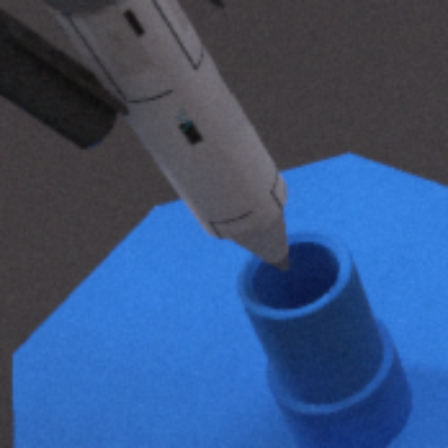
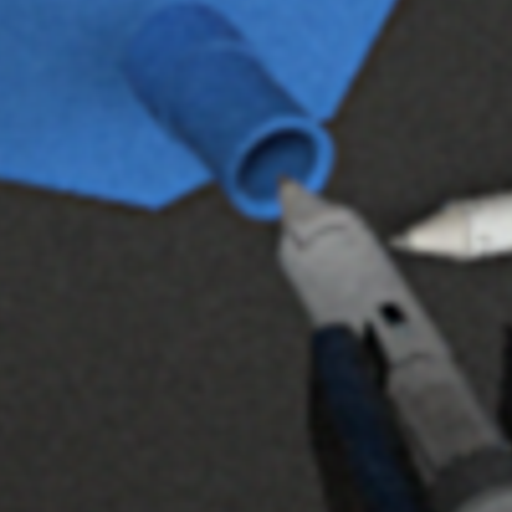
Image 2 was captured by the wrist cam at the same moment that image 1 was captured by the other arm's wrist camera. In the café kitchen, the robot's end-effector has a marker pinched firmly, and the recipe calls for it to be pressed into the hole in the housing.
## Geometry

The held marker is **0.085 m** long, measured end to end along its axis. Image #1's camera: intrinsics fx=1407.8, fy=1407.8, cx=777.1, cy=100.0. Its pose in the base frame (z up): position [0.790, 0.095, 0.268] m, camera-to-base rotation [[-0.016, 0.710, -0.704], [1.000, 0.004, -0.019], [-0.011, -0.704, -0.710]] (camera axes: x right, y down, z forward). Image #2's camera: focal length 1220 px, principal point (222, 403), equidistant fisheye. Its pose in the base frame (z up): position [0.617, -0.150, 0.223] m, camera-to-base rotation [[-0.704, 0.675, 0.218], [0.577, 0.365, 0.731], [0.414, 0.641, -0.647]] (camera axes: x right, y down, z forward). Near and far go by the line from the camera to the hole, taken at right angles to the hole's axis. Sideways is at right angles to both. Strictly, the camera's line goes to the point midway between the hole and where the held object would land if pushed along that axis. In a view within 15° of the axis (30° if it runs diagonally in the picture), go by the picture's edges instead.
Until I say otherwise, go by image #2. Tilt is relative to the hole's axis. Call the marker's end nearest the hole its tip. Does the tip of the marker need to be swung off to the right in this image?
No.
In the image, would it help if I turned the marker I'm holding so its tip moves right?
No
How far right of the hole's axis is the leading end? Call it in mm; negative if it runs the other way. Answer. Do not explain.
-1.1
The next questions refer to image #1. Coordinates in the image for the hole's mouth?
(294, 271)
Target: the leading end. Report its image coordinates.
(285, 268)
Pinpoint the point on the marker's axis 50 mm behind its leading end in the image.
(174, 96)
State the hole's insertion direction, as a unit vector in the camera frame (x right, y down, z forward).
[0.01, 0.70, 0.71]
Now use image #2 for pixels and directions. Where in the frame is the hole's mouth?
(281, 169)
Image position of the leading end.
(281, 178)
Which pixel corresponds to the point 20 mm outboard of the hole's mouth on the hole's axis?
(334, 229)
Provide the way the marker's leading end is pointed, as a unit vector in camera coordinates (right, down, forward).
[-0.30, -0.67, 0.67]
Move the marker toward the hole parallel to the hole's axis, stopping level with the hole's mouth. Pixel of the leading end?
(275, 171)
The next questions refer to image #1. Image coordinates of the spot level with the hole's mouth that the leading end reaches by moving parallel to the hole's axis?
(288, 275)
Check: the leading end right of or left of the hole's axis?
Left
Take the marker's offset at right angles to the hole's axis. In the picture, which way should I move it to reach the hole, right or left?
right
